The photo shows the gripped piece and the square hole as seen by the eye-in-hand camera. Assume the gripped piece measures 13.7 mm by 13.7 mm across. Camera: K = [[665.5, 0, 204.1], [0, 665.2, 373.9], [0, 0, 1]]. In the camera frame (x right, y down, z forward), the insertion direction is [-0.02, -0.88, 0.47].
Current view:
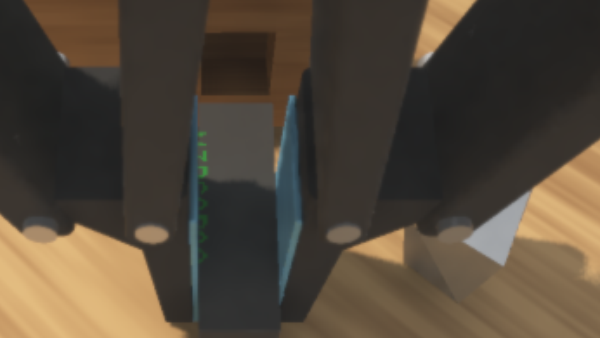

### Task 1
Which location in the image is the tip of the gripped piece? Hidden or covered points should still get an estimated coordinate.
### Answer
x=234, y=125
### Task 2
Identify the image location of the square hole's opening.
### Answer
x=237, y=65
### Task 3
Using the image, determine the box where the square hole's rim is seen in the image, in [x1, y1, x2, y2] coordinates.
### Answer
[201, 32, 276, 95]
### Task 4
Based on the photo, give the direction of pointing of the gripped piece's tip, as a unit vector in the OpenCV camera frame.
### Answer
[0.00, -0.95, 0.31]
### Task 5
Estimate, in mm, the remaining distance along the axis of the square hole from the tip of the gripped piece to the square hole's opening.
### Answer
13 mm
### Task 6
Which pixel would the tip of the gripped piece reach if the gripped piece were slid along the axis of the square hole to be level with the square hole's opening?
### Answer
x=231, y=80
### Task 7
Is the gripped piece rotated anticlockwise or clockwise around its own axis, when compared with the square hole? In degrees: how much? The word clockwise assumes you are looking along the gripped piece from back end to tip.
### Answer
anticlockwise, 1°
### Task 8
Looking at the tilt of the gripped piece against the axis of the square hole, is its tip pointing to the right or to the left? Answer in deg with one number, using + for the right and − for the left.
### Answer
+2
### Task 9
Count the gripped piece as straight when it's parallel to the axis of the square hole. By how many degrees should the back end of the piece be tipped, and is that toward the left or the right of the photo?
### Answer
2°, toward the right.
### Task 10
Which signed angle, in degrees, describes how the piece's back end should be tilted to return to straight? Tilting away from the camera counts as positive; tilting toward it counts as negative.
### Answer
-10°
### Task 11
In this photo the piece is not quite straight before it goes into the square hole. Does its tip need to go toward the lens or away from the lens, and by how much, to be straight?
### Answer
Away from the lens, 10°
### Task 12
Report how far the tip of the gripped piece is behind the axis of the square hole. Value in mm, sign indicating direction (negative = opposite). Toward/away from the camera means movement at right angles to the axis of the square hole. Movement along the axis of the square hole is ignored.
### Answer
+3
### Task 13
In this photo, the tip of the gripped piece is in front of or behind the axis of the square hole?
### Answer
behind
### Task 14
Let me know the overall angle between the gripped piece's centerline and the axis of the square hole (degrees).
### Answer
10°
